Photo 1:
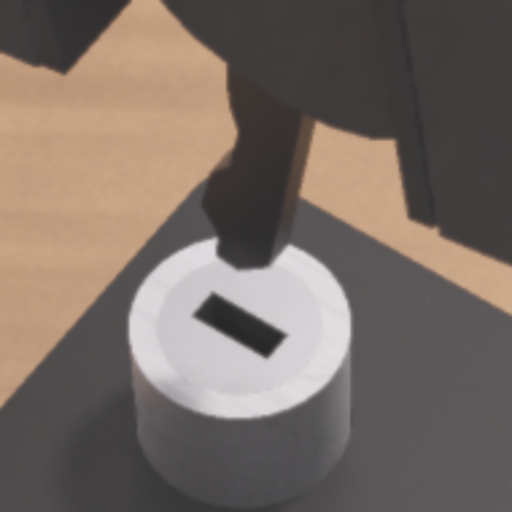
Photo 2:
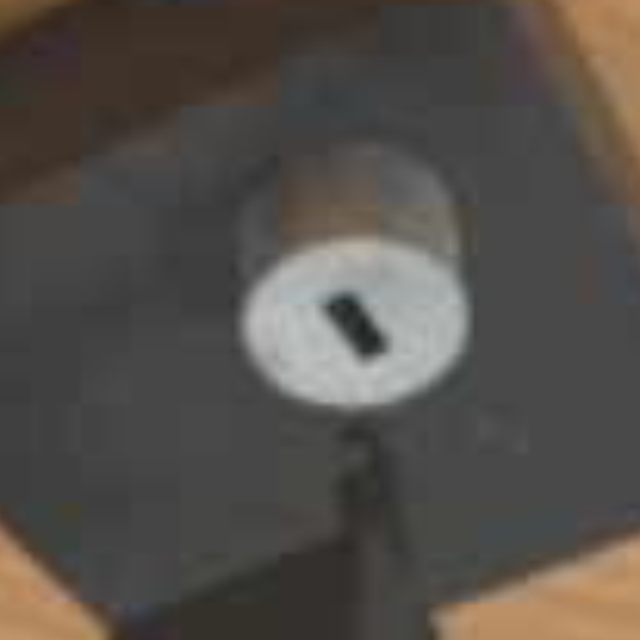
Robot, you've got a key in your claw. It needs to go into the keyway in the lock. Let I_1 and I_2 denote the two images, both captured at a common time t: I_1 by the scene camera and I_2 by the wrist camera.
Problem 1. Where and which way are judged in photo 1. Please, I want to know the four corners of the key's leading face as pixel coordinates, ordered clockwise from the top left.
(234, 234), (257, 249), (238, 271), (216, 256)
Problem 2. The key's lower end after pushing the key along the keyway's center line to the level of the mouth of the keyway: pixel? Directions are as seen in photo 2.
(351, 334)
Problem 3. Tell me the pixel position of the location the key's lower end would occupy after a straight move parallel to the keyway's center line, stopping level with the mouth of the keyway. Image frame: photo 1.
(240, 335)
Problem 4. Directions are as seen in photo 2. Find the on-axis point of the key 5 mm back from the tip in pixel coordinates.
(366, 485)
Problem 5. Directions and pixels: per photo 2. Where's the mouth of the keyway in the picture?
(356, 326)
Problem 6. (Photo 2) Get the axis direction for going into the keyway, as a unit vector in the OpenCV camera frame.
[-0.10, -0.73, 0.67]
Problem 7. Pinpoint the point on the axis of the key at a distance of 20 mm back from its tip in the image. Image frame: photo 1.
(267, 103)
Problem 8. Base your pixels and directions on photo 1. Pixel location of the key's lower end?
(236, 252)
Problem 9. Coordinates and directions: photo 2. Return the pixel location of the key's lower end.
(358, 429)
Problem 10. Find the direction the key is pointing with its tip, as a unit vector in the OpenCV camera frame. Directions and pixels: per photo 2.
[-0.17, -0.82, 0.55]
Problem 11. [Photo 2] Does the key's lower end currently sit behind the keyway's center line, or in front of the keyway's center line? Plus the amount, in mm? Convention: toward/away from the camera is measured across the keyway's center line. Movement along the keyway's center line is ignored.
1 mm behind
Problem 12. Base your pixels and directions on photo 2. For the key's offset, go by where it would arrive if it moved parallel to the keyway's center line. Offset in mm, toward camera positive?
-1 mm
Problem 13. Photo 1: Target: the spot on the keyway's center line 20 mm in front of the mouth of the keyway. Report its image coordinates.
(232, 162)
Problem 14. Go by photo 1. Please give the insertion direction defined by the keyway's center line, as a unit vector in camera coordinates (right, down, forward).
[0.00, 0.45, 0.89]
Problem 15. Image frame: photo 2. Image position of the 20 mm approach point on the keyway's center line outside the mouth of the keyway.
(370, 518)
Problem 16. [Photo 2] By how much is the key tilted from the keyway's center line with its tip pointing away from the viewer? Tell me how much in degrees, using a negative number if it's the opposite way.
-9
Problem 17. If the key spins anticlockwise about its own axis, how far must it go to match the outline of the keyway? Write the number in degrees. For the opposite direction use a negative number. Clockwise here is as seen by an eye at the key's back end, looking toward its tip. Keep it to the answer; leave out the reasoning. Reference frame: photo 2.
-1
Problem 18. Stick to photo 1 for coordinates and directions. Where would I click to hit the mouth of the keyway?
(239, 325)
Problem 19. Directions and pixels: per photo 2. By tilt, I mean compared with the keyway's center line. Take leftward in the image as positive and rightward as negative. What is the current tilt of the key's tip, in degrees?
4°
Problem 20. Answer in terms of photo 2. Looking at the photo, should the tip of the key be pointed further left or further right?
It should be pointed further right.
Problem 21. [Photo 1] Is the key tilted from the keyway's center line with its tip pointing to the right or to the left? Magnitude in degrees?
7 degrees left
